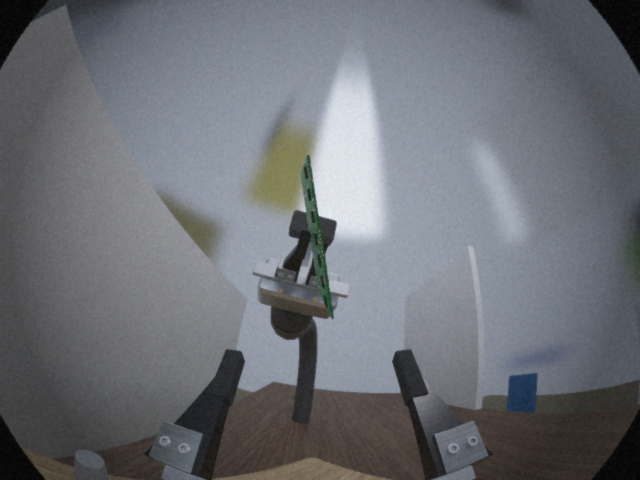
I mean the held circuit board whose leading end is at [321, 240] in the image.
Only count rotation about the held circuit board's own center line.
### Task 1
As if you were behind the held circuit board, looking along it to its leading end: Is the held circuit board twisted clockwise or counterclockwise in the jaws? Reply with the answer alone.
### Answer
clockwise
